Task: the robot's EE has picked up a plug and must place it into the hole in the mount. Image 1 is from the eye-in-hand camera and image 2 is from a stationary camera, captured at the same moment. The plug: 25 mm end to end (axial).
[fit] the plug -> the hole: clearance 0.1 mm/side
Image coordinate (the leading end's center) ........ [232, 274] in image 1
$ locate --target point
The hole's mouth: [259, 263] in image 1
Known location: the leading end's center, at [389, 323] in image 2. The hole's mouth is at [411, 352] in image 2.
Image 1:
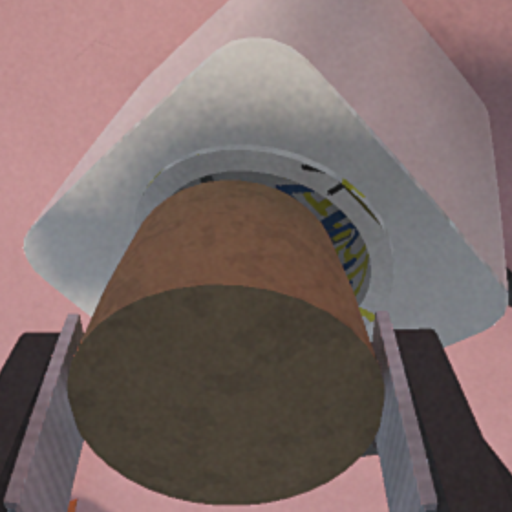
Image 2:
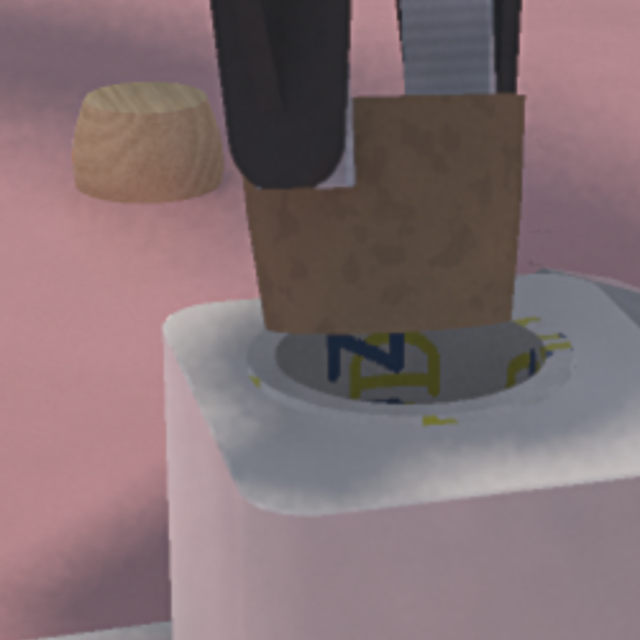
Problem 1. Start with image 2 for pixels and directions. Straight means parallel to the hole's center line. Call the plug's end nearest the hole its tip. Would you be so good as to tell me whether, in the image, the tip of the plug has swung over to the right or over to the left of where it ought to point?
It has swung 2.2° over to the right.
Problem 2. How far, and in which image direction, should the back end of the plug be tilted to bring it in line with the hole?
2.2° to the right
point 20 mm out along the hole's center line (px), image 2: [412, 184]
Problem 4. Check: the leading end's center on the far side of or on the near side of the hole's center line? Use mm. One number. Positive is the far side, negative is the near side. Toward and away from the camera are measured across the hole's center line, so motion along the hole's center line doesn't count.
-1.7
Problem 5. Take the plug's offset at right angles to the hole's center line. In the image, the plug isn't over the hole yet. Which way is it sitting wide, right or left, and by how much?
Left, 2.5 mm
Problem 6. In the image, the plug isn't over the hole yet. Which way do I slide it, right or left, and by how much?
Right, 2.5 mm
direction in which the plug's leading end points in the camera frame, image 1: [-0.03, -0.54, 0.84]
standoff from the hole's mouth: 4.1 mm
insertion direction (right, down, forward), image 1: [0.21, -0.66, 0.72]
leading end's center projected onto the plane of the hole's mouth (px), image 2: [389, 357]
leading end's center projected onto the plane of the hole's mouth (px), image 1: [239, 253]
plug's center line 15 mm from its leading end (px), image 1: [228, 349]
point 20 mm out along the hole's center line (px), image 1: [220, 379]
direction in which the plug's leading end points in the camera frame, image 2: [0.03, 1.00, 0.04]
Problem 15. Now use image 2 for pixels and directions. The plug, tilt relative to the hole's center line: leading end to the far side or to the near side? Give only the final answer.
near side
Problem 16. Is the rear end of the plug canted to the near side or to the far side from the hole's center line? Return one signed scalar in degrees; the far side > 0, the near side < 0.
16.7
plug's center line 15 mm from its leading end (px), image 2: [384, 189]
